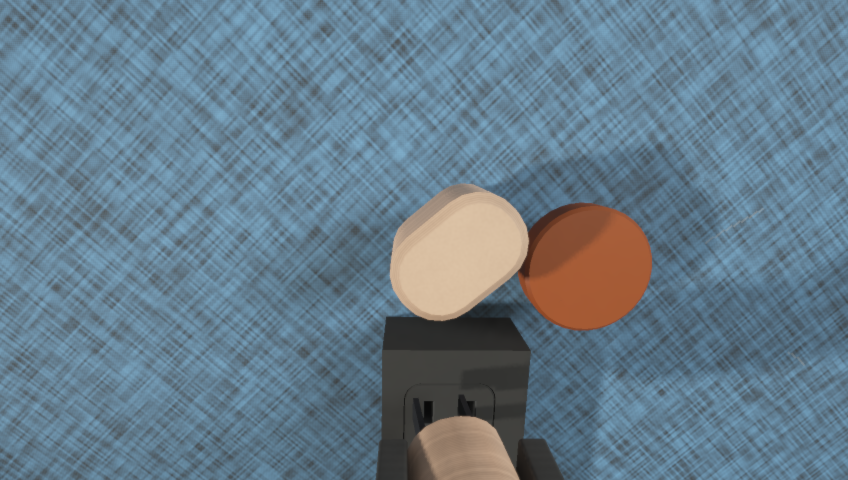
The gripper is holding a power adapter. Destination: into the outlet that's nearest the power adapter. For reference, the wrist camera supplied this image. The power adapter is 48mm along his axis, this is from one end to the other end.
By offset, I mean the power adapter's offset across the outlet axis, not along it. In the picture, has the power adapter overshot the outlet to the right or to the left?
It has overshot to the left.

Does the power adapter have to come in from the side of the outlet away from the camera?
No

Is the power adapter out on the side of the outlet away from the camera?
No

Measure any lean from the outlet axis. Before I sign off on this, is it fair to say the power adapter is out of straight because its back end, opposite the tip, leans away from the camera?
Yes

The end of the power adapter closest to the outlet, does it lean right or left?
It leans left.

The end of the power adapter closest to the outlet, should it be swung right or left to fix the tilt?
It should be swung right.

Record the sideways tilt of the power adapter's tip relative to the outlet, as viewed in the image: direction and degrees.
Left, 6.3°
